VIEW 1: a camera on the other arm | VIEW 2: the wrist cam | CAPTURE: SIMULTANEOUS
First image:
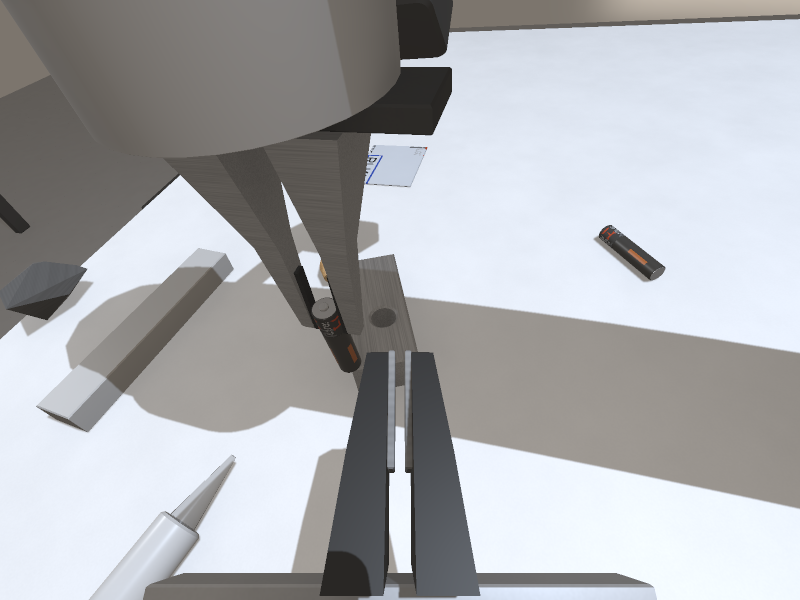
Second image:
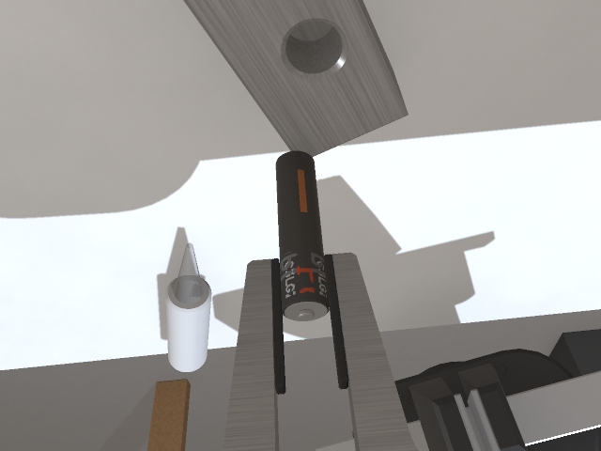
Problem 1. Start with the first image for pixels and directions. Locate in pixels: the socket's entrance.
[383, 316]
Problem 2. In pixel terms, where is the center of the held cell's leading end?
[350, 362]
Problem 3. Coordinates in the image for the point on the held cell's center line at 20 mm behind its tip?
[339, 340]
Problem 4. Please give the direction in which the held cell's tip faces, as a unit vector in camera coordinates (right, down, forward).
[0.12, 0.59, 0.80]
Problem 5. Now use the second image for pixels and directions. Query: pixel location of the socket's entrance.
[314, 51]
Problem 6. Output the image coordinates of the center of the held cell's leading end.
[295, 163]
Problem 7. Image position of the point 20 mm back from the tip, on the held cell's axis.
[299, 223]
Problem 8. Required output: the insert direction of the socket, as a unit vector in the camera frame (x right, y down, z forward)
[-0.06, -0.74, 0.66]
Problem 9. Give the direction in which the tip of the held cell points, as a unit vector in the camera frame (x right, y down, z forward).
[-0.06, -0.81, 0.58]
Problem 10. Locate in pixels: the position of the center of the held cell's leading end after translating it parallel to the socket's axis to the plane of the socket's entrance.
[294, 159]
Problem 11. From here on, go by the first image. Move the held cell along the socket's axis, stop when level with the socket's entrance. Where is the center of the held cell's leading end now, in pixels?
[351, 364]
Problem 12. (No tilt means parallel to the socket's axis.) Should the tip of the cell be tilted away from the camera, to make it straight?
No
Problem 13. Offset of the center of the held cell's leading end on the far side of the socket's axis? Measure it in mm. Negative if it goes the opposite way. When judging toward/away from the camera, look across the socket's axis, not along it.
-24.4
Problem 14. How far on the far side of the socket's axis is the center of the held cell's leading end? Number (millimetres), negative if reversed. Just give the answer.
-24.4
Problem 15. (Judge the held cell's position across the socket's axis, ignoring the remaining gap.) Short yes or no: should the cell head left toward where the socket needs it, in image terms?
No
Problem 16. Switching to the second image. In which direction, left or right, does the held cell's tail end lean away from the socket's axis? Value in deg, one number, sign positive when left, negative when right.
1
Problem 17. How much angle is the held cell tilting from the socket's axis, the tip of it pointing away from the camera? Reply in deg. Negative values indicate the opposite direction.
-6
